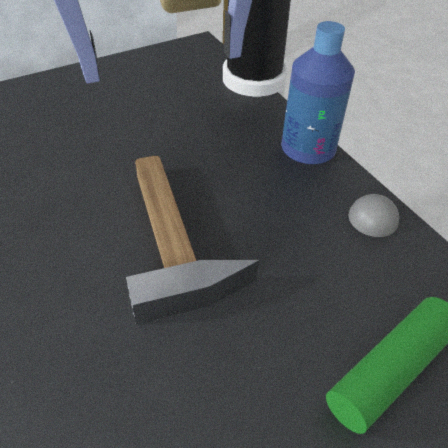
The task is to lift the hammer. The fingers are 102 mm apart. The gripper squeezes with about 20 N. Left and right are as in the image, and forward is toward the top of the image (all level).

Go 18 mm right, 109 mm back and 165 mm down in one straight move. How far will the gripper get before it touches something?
About 178 mm
